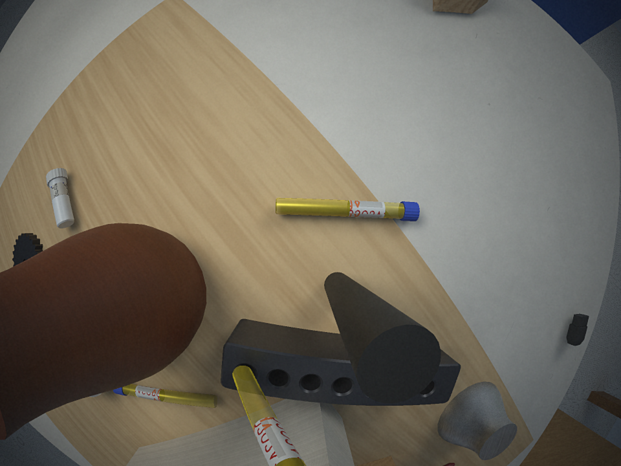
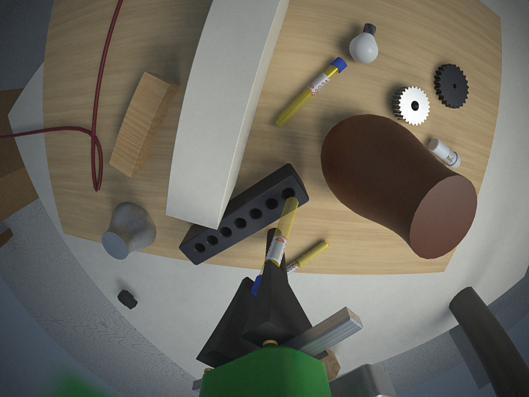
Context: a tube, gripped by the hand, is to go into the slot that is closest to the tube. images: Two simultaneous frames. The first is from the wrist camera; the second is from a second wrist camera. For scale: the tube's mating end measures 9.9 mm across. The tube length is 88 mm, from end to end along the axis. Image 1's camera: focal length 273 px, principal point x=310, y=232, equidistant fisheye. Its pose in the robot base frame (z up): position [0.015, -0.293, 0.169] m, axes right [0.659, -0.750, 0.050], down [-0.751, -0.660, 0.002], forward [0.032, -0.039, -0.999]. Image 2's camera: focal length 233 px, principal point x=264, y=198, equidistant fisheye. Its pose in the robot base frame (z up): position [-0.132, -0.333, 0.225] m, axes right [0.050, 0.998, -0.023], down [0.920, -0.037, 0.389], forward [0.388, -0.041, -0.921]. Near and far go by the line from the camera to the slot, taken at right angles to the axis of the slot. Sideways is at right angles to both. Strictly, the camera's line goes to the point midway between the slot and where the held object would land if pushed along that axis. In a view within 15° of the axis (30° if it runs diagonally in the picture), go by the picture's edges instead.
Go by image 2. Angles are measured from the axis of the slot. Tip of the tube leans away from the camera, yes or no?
No
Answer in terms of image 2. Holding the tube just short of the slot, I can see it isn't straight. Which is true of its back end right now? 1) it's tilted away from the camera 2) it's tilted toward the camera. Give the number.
1
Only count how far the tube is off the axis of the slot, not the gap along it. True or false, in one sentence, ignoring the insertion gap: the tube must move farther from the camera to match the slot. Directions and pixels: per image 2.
False, it must not move farther from the camera.
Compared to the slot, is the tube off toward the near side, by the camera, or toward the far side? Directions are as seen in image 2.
Toward the far side, 4 mm.
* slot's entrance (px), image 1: x=245, y=373
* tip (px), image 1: x=242, y=373
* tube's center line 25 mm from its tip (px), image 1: x=254, y=400
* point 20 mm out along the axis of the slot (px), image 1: x=238, y=393
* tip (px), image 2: x=292, y=201
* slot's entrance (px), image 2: x=288, y=194
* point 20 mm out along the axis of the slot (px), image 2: x=290, y=204
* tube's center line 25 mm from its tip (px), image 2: x=286, y=221
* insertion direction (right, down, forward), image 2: [0.02, -0.39, 0.92]
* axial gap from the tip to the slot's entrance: 8 mm
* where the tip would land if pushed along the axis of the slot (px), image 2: x=291, y=197
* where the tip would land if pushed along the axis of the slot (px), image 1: x=244, y=366
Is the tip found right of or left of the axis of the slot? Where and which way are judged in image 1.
left
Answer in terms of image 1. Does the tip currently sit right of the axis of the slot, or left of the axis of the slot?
left
